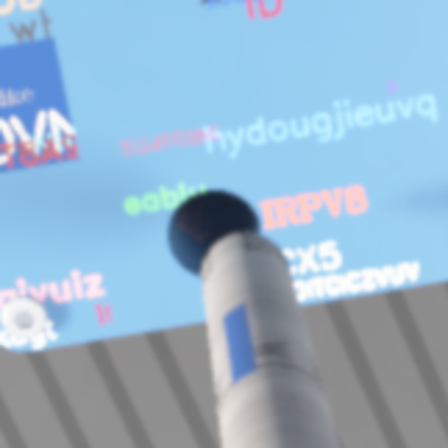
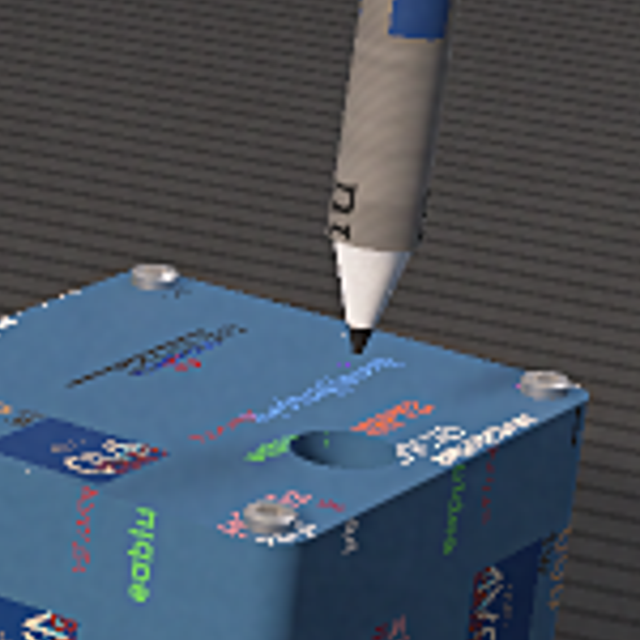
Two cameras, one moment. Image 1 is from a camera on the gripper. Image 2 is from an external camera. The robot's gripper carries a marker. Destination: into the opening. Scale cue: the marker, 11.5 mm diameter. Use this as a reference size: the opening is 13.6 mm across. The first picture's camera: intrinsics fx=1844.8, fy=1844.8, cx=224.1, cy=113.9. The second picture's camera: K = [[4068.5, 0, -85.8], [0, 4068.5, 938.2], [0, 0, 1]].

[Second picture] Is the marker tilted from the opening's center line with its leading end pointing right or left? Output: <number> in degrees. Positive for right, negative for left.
-2
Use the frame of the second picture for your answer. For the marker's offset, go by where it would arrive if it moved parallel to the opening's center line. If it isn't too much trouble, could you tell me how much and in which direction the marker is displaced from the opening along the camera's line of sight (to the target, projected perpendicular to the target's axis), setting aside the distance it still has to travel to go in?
4 mm away from the camera
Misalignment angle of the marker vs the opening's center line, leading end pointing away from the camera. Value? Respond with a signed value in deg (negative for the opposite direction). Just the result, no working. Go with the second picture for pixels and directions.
-2
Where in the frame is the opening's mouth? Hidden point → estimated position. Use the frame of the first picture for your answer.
(214, 234)
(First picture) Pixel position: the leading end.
(239, 241)
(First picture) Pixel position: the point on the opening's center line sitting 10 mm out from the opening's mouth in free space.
(214, 256)
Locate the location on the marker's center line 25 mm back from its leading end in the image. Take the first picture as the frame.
(252, 303)
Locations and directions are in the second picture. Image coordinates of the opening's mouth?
(344, 449)
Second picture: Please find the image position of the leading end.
(357, 353)
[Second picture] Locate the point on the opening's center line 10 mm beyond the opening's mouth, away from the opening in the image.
(353, 371)
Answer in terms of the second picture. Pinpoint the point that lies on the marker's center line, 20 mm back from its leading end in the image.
(381, 192)
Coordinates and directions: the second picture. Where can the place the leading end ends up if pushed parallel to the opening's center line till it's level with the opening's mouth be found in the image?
(347, 438)
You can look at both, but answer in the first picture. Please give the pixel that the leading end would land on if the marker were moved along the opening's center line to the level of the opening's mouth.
(238, 217)
